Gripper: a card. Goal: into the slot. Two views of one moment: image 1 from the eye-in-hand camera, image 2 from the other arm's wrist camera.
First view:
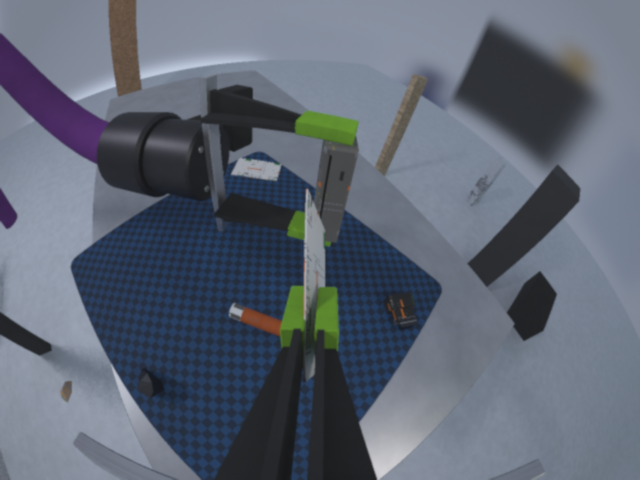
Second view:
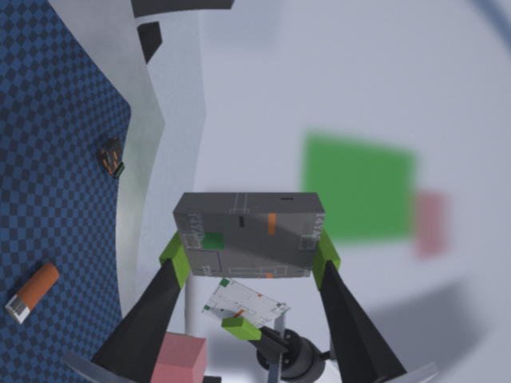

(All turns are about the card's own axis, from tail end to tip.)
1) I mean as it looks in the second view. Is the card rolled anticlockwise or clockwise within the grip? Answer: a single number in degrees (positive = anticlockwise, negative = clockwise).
-8.2
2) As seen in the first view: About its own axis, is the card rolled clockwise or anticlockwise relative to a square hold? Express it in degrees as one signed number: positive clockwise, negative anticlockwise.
-8.2
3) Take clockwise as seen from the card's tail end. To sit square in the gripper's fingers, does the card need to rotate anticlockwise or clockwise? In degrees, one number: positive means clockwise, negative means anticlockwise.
8.2
